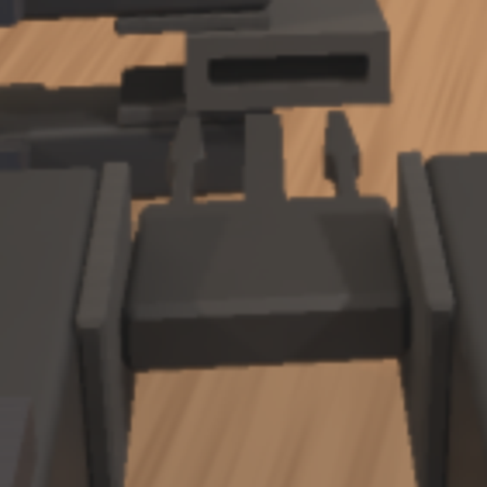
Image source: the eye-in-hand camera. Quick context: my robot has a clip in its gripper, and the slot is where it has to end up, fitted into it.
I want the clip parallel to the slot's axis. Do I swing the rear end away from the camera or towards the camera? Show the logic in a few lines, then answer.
If it were straight, the clip would be seen about 18° from end-on
It's seen about 24° from end-on
Its rear end leans 24 - 18 = 6° away from the camera, so its tip points towards the camera
So: Towards

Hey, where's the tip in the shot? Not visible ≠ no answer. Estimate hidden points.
[263, 127]

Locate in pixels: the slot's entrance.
[288, 71]

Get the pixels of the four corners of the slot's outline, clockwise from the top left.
[206, 58], [369, 53], [369, 84], [207, 90]

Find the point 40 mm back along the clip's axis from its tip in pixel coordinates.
[266, 297]

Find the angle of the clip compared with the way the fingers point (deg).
9 deg

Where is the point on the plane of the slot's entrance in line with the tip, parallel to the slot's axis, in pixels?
[262, 74]

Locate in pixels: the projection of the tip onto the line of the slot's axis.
[293, 123]
